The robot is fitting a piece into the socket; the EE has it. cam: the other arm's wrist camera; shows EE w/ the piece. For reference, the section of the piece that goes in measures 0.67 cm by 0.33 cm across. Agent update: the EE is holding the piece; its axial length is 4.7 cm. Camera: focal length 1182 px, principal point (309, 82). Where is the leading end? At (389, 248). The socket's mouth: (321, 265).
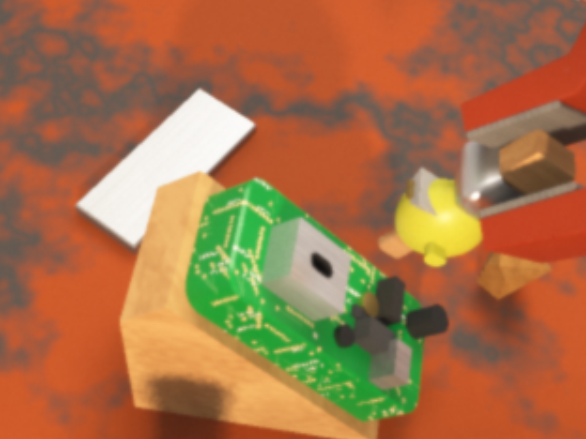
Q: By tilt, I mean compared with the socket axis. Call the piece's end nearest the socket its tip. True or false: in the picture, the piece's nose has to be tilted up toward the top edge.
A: True

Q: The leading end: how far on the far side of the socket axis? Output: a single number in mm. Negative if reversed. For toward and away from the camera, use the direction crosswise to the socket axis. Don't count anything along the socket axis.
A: 8.5

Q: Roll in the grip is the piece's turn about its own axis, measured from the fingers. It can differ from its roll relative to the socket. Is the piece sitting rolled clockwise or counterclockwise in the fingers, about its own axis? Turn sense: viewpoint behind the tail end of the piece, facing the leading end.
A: clockwise

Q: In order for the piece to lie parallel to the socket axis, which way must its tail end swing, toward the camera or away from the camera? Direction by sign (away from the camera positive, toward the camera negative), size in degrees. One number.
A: 6
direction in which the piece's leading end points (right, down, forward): [-0.64, 0.47, 0.61]
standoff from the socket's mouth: 12.4 mm
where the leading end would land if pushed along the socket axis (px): (344, 261)
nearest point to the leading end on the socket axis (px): (366, 251)
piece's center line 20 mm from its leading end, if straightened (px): (466, 225)
